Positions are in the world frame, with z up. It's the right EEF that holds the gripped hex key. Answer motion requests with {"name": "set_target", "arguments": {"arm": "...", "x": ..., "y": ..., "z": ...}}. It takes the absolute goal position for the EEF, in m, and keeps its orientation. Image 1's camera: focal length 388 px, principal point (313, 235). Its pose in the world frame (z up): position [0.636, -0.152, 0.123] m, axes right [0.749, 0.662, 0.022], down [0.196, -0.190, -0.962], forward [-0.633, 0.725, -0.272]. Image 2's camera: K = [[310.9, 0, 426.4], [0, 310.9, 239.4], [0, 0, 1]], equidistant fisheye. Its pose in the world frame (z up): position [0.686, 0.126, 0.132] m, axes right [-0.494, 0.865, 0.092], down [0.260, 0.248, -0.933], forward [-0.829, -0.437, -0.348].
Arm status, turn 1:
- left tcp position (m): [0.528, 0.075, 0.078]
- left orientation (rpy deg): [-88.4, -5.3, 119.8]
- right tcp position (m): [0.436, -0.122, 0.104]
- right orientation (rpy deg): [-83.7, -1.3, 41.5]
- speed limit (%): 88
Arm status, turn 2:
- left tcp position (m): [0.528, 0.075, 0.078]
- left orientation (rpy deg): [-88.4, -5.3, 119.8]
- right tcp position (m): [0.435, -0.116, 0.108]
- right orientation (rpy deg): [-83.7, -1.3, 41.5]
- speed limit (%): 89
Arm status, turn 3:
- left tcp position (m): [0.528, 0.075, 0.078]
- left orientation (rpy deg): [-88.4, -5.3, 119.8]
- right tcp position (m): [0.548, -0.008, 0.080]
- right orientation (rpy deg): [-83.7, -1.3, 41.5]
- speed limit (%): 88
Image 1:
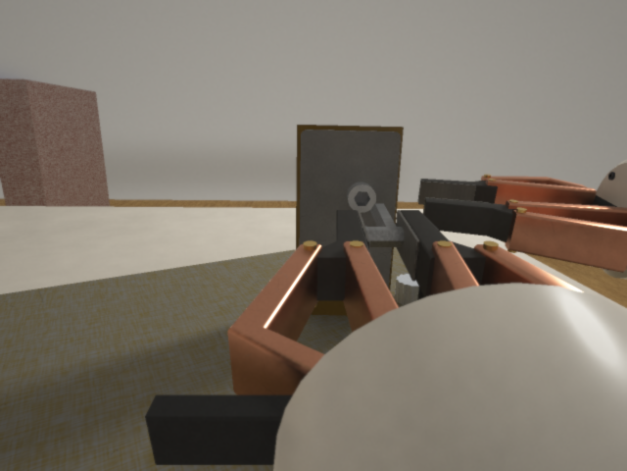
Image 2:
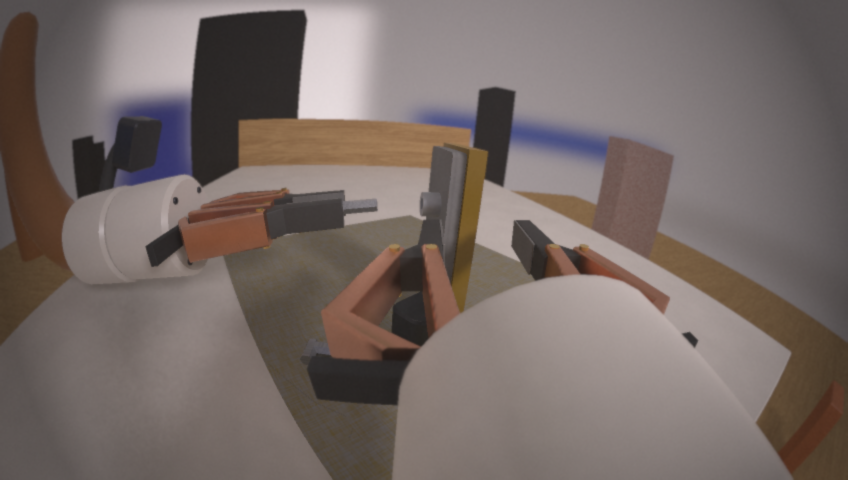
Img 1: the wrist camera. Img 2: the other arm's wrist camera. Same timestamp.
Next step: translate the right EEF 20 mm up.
{"name": "set_target", "arguments": {"arm": "right", "x": 0.548, "y": -0.008, "z": 0.100}}
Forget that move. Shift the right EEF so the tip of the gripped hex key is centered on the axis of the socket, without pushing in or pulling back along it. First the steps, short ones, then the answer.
Now at [0.548, -0.008, 0.080]
Move by [-0.004, -0.003, 0.000]
x: 0.548 - 0.004 = 0.544
y: -0.008 - 0.003 = -0.011
z: 0.080 + 0.000 = 0.080
So: {"name": "set_target", "arguments": {"arm": "right", "x": 0.544, "y": -0.011, "z": 0.080}}
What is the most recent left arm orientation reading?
[-88.4, -5.3, 119.8]
